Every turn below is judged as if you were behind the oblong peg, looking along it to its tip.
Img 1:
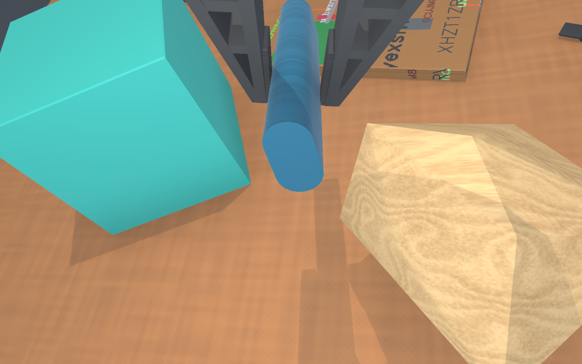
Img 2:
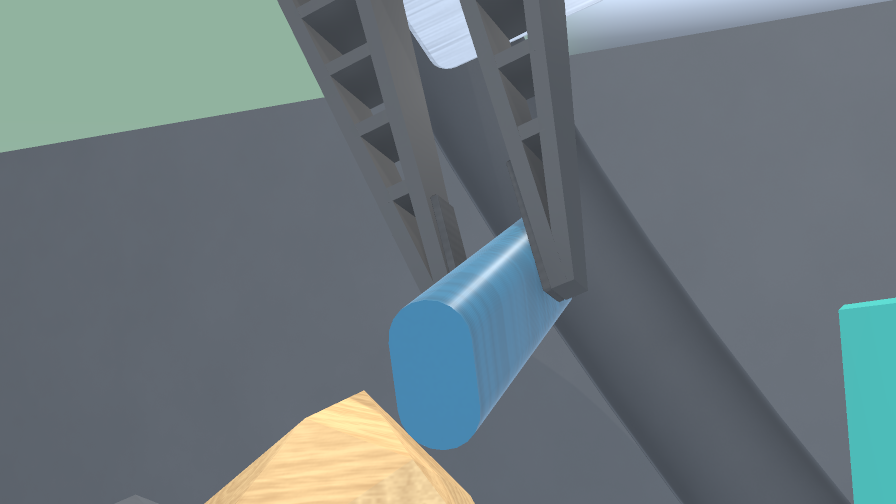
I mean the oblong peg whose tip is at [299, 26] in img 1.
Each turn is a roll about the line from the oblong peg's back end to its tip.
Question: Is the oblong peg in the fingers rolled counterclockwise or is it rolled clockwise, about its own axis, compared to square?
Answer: Counterclockwise
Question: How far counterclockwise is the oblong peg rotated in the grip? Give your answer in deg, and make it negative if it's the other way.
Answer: 19
